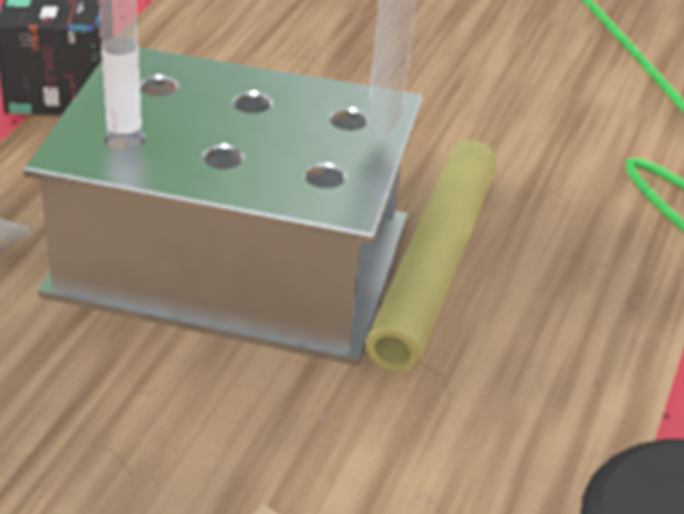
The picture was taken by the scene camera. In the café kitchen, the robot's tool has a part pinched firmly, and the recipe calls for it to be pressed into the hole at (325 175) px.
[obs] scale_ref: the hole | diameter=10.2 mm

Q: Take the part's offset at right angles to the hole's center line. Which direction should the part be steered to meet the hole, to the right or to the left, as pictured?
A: It should be steered to the left.

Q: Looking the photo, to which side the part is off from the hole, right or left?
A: Right

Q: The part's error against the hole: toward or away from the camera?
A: Away
